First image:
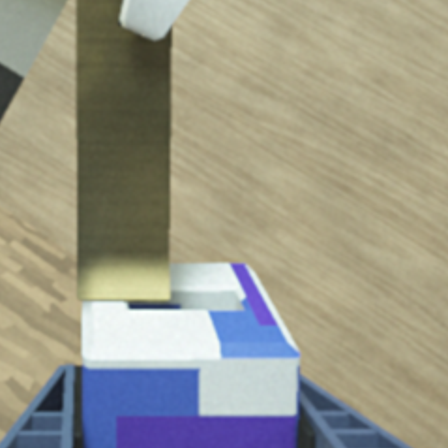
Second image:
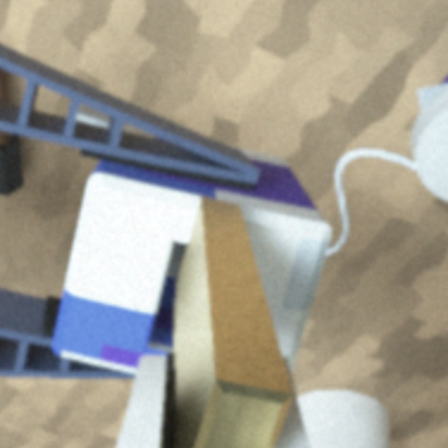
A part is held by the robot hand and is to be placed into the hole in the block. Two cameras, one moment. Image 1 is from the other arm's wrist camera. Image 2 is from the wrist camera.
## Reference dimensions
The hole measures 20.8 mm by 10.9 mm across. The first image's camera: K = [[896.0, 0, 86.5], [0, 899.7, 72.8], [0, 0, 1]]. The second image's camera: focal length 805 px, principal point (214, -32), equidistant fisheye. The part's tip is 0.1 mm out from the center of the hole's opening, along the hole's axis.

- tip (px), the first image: (122, 296)
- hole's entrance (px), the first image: (183, 297)
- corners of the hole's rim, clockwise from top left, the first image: (125, 287), (235, 286), (246, 308), (128, 309)
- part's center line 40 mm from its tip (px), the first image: (123, 78)
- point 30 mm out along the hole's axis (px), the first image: (185, 135)
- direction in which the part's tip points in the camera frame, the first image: [0.00, 0.99, 0.12]
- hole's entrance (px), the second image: (191, 303)
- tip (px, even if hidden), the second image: (207, 244)
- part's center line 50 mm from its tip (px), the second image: (219, 371)
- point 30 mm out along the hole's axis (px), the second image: (192, 379)
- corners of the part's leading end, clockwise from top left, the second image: (204, 199), (233, 206), (211, 288), (181, 281)
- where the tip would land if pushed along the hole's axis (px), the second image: (207, 244)
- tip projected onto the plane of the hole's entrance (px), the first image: (122, 297)

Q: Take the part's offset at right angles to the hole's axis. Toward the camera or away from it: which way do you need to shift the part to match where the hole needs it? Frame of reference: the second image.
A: Away

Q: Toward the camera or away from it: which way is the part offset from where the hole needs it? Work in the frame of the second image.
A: Toward

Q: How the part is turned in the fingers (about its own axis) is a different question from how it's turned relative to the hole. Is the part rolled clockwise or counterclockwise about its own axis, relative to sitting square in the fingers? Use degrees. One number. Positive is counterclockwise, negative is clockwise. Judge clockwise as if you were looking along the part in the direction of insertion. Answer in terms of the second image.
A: -14.6
